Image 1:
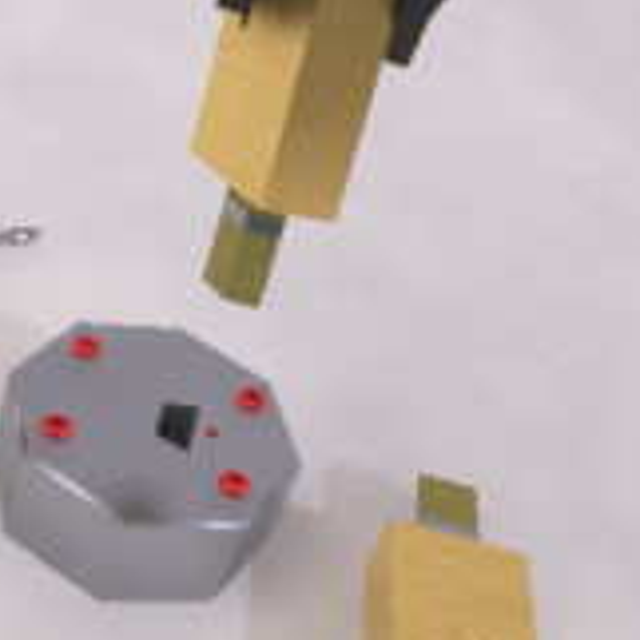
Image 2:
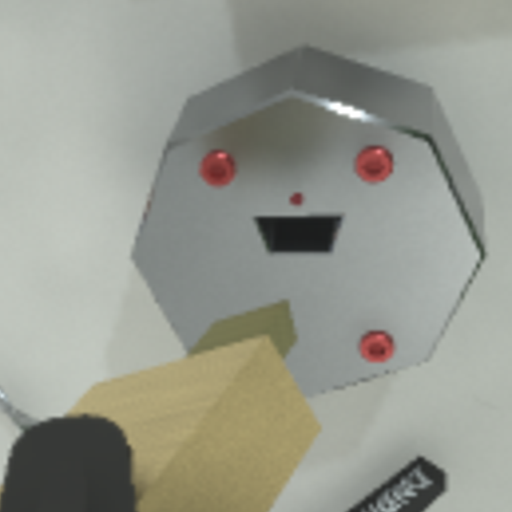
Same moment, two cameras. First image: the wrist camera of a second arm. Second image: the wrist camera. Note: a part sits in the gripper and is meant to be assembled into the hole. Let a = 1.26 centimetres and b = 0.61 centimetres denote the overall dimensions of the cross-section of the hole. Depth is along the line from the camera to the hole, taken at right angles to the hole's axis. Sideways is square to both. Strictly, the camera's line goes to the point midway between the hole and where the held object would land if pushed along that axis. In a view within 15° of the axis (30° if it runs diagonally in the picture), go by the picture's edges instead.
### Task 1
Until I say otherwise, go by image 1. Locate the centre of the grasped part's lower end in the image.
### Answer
(227, 291)

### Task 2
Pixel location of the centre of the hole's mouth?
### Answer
(177, 422)

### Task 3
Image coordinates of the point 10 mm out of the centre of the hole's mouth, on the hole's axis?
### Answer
(192, 379)

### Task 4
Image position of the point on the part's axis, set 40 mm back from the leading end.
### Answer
(296, 50)

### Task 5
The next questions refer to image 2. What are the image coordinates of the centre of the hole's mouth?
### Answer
(299, 235)

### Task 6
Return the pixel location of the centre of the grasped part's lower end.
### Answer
(262, 327)

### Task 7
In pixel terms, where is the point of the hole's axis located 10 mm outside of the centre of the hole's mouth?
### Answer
(292, 268)

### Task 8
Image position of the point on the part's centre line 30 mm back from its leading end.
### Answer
(155, 463)

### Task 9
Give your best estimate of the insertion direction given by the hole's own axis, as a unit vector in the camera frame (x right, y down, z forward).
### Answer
[0.25, -0.53, 0.81]

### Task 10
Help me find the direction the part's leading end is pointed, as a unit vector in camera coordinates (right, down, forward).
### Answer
[0.51, -0.52, 0.69]

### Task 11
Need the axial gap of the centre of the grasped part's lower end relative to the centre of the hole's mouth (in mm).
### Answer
28 mm

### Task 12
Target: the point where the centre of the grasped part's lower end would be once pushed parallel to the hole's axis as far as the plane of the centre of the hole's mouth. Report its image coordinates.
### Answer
(284, 230)

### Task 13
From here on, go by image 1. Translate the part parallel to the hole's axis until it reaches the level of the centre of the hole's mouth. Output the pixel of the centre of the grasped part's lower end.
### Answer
(184, 416)

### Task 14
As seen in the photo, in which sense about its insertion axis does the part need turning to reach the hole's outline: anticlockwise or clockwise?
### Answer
clockwise

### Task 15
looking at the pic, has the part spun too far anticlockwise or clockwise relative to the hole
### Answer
anticlockwise

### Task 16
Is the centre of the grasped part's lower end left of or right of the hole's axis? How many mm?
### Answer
Right, 1 mm

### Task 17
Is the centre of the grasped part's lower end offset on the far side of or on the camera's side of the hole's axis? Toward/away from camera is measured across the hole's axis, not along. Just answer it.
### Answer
Far side

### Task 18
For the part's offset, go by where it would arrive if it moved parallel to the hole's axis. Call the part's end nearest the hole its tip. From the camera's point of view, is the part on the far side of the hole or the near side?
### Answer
The far side

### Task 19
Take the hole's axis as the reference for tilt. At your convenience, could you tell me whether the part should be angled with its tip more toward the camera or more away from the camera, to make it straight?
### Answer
Away
